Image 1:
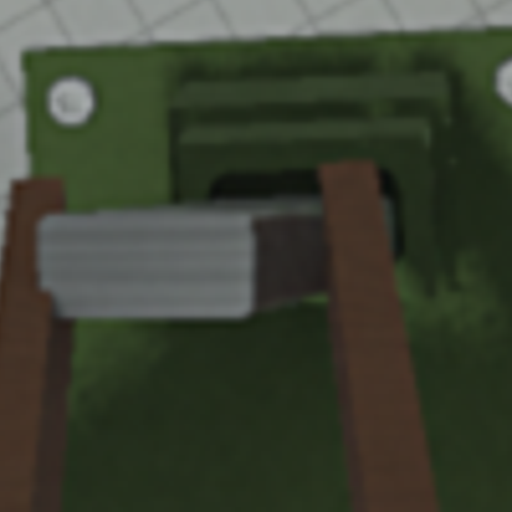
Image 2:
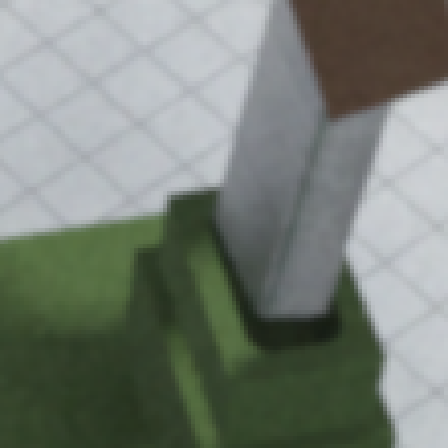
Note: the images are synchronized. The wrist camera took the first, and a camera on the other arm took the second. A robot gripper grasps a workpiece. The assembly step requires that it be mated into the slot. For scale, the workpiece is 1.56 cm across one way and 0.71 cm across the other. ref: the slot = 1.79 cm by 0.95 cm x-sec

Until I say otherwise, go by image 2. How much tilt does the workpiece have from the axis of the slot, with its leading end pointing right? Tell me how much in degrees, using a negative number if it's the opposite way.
-5
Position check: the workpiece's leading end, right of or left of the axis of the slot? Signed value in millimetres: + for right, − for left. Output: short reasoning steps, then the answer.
Leading end at (269, 261), slot at (274, 274)
Gap along the axis ≈ 2.9 mm
Pushed straight in, it lands at (266, 280)
Its miss has a component of 7.1 px left
Scale that way ≈ 10.48 px/mm
Offset = 7.1 / 10.48 = 0.7 mm
So: -0.7
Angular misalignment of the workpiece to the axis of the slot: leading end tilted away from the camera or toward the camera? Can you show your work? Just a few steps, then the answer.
If it were straight, the workpiece would be seen about 39° from end-on
It's seen about 51° from end-on
Its back end leans 51 - 39 = 12° away from the camera, so its leading end points toward the camera
So: toward
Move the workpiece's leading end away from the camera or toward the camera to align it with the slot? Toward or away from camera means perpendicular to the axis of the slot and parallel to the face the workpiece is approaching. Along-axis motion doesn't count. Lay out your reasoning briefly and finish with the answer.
Leading end at (269, 261), slot at (274, 274)
Gap along the axis ≈ 2.9 mm
Pushed straight in, it lands at (266, 280)
Its miss has a component of 7.2 px toward the camera
Scale that way ≈ 8.14 px/mm
Offset = 7.2 / 8.14 = 0.9 mm
So: away
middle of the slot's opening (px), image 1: (305, 220)
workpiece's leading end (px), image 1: (310, 237)
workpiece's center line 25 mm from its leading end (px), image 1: (241, 248)
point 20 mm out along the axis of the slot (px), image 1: (291, 267)
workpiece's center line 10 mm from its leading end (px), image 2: (293, 180)
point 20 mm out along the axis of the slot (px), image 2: (297, 138)
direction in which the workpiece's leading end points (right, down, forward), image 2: [-0.13, 0.72, 0.68]
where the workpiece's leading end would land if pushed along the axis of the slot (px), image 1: (311, 230)
